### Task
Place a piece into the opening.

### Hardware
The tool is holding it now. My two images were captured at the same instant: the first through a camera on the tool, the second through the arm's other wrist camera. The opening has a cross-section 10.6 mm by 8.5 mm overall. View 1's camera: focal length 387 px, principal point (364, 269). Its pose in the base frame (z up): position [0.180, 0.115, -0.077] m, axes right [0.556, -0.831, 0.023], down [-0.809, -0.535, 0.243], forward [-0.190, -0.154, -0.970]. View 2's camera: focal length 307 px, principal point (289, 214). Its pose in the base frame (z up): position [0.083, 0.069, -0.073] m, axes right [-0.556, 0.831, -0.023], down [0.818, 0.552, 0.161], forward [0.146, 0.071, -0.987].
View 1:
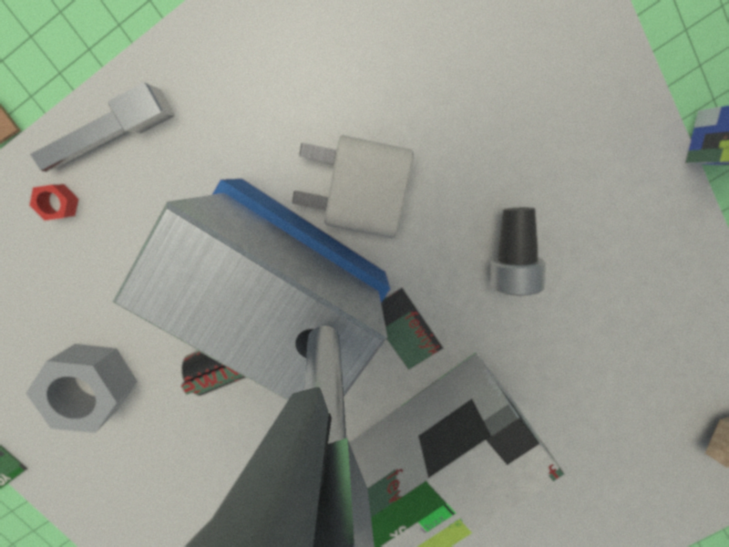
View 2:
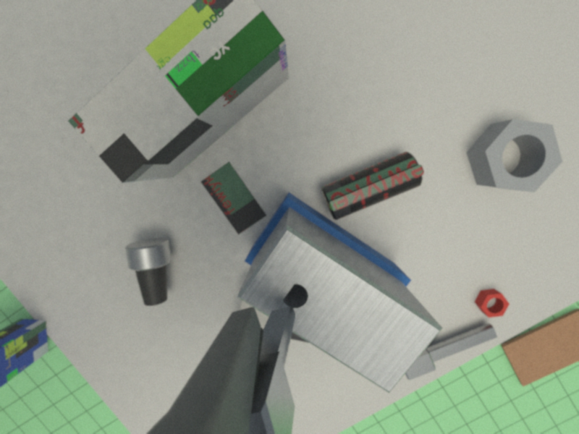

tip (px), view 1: (324, 339)
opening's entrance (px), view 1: (311, 344)
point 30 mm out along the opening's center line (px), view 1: (298, 397)
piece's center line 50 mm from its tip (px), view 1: (323, 490)
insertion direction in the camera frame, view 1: [-0.02, -0.24, 0.97]
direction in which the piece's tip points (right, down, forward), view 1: [-0.09, -0.37, 0.92]
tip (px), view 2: (283, 315)
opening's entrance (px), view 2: (295, 296)
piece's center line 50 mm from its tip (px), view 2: (257, 394)
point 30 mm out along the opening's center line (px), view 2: (294, 337)
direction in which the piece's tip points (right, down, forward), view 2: [0.09, -0.03, 1.00]
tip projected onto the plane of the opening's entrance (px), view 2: (283, 306)
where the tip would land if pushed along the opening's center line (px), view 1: (325, 330)
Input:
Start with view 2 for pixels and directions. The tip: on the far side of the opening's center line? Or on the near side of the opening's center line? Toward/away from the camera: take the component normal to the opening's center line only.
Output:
far side
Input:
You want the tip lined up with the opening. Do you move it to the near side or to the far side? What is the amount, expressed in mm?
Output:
near side, 4.9 mm
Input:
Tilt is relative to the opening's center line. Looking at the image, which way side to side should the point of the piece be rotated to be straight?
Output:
Left
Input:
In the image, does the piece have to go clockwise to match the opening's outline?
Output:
No.
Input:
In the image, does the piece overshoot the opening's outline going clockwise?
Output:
Yes.
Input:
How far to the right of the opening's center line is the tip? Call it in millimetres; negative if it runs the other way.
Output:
-4.4
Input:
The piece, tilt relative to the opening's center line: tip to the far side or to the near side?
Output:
far side
